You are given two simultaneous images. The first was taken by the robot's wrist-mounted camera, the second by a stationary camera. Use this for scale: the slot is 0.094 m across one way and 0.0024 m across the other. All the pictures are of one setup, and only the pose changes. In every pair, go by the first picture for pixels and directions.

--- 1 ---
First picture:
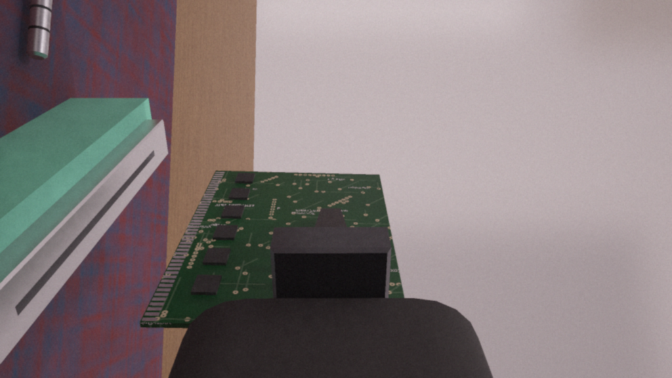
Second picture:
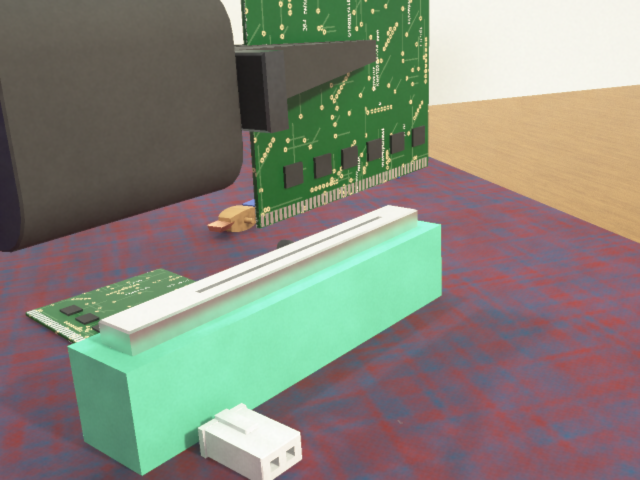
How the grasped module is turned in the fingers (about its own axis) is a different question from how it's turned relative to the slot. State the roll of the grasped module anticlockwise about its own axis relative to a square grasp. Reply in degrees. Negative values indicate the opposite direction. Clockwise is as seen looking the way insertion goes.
0
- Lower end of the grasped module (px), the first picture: (186, 229)
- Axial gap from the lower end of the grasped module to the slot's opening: 19.0 mm

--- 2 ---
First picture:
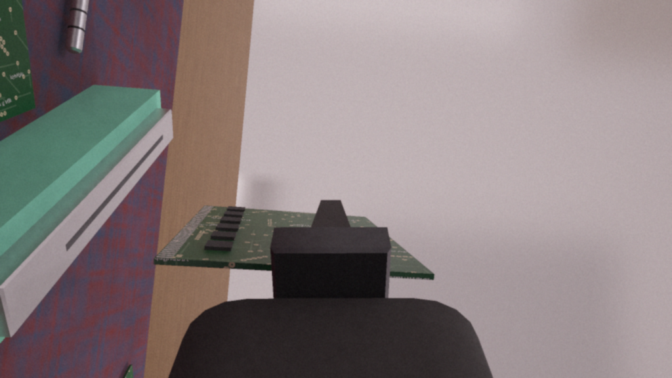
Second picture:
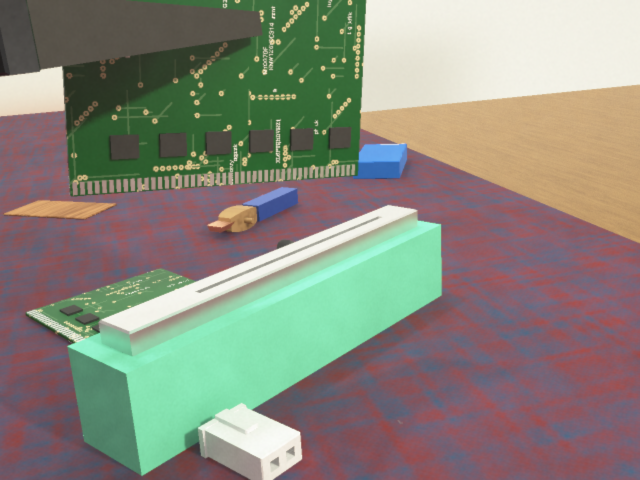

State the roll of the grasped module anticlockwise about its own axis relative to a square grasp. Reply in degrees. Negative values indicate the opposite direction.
-20
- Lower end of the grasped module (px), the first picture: (185, 226)
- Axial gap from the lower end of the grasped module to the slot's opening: 30.0 mm
